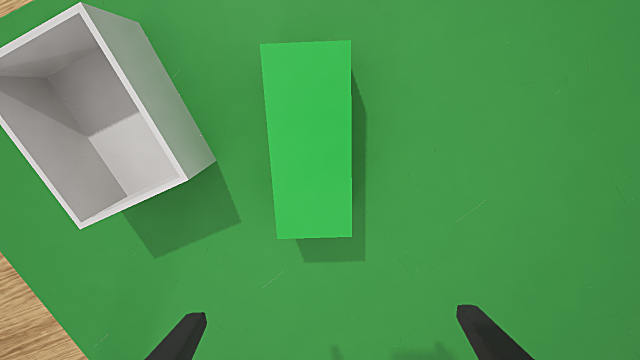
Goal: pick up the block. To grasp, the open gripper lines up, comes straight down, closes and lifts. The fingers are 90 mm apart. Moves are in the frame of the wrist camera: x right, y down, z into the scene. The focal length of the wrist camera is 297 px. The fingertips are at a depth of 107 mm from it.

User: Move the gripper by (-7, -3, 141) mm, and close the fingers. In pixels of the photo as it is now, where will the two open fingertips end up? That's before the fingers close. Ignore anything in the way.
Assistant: (262, 236) and (370, 233)

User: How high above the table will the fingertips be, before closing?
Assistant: 24 mm

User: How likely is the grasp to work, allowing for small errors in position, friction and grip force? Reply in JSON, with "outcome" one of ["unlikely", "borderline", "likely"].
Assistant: {"outcome": "unlikely"}
